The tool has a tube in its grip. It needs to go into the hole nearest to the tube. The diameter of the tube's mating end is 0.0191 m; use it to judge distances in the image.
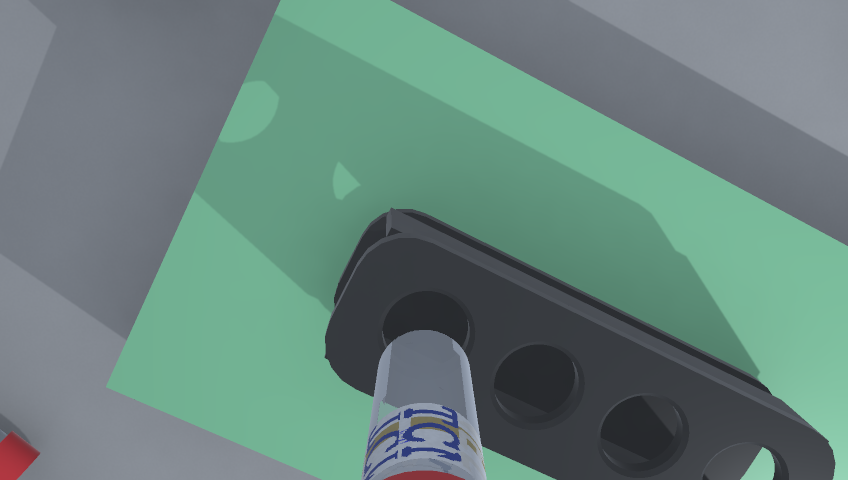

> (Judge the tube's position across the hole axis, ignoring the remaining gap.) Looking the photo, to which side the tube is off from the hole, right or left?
Left
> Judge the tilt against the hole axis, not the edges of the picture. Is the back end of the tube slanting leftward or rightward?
It slants leftward.
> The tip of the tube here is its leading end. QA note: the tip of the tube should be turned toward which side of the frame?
Left
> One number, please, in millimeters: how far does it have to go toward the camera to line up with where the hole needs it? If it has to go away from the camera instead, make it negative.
-3.6 mm
